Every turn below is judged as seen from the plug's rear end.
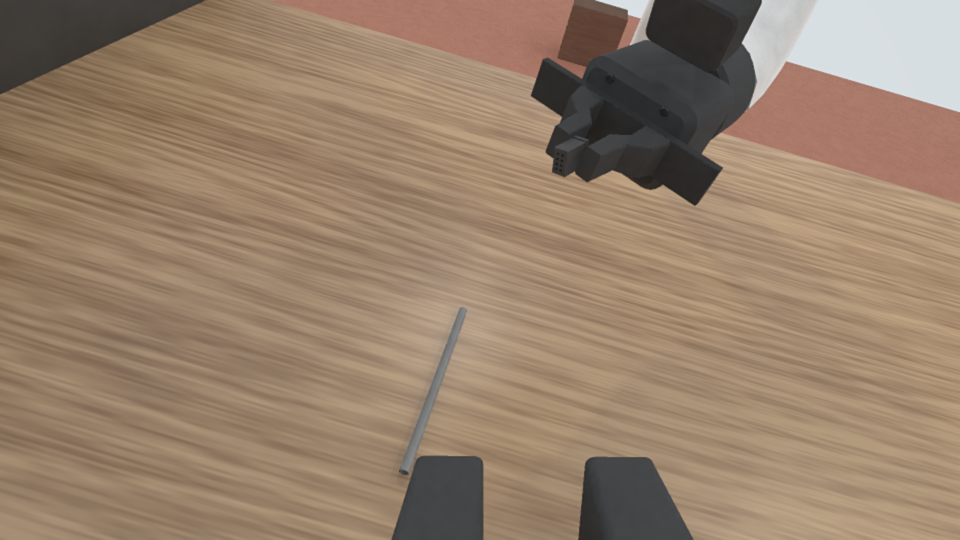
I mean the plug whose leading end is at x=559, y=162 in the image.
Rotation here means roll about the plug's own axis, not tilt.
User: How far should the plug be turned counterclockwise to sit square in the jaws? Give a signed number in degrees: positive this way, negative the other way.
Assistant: 16
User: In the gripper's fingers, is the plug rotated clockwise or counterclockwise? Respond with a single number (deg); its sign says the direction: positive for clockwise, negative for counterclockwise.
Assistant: 16
